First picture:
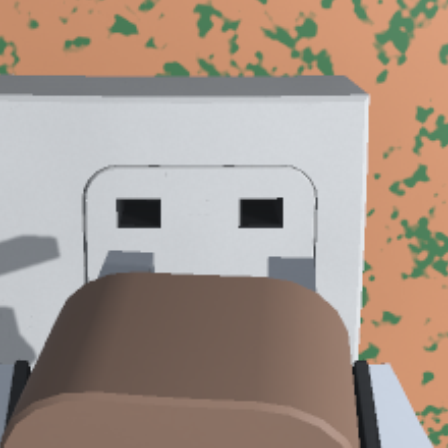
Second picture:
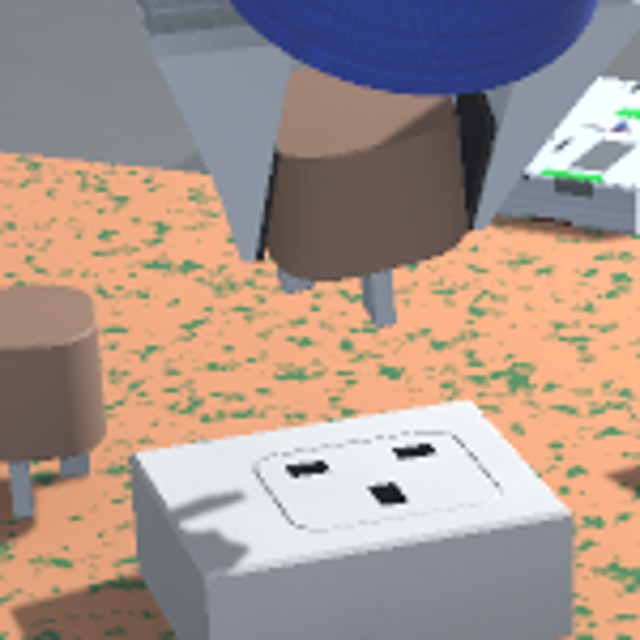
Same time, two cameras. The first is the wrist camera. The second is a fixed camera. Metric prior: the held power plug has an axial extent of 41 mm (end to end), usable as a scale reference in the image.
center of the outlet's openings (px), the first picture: (199, 262)
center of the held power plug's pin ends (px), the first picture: (211, 322)
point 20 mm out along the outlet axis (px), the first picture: (200, 304)
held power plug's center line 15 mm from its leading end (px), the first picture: (201, 383)
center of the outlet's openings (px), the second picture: (376, 479)
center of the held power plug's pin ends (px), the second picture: (368, 298)
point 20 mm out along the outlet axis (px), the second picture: (371, 384)
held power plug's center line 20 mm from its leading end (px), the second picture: (357, 206)
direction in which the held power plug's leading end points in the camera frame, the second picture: [0.03, 0.77, 0.64]
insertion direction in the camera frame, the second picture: [0.00, 0.87, 0.49]
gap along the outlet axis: 36 mm
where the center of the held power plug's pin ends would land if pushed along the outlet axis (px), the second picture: (376, 470)
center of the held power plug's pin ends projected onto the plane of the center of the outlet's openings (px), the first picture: (206, 243)

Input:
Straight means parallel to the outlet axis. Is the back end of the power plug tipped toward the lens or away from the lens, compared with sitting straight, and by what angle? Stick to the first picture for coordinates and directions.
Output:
Away from the lens, 8°

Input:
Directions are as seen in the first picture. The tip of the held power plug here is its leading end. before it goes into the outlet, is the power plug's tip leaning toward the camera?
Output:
yes

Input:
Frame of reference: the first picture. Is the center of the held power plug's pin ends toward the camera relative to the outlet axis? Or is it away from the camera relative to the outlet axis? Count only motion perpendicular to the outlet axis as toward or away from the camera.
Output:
toward

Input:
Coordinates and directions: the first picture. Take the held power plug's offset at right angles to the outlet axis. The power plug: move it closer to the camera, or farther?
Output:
Farther

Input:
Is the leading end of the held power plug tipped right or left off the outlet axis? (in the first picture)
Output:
right
